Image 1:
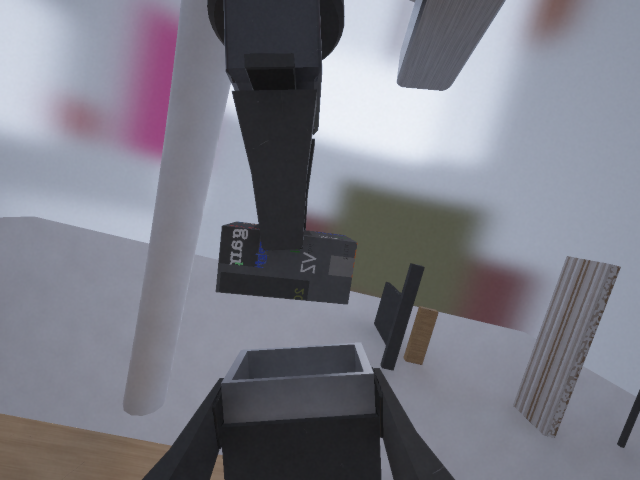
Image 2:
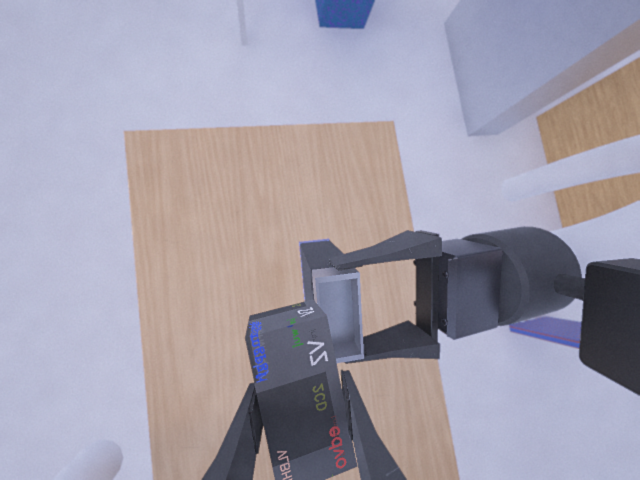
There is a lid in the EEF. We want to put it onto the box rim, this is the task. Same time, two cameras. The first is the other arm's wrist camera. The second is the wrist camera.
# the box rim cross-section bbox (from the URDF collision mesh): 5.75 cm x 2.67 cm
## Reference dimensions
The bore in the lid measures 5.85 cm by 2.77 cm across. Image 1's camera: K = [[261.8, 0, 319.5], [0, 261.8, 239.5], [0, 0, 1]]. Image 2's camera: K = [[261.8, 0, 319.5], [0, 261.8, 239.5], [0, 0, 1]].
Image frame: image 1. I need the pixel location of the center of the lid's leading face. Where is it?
(284, 288)
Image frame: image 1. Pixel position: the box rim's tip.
(299, 360)
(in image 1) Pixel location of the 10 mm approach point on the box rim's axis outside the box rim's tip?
(298, 337)
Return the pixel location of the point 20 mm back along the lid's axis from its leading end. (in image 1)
(289, 251)
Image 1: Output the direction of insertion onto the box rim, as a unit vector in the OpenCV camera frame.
[0.05, 1.00, 0.05]
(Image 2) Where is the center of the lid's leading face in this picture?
(294, 367)
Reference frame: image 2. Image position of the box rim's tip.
(340, 320)
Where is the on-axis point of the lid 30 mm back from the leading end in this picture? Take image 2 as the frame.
(303, 403)
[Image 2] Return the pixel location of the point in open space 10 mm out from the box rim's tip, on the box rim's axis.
(344, 328)
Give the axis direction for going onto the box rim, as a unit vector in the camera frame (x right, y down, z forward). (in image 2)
[-0.16, -0.18, 0.97]
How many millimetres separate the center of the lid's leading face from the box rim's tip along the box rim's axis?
24.4 mm
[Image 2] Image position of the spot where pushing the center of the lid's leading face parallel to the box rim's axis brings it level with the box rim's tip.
(292, 340)
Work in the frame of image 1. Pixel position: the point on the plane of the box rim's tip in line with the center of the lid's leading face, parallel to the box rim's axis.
(287, 332)
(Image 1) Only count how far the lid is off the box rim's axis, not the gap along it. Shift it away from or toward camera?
Toward
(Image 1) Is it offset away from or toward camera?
Away
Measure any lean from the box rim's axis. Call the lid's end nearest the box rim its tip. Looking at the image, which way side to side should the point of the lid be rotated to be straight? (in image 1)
Right
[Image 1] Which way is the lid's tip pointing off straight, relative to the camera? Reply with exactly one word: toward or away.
away
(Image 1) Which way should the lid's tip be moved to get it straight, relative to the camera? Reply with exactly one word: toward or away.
toward
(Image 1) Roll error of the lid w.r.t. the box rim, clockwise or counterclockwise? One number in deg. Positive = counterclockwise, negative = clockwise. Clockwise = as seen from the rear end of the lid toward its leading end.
5
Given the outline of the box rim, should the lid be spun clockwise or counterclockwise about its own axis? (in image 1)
Clockwise
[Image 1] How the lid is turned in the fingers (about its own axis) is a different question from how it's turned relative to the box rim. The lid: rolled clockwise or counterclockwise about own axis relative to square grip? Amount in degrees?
Counterclockwise, 5°
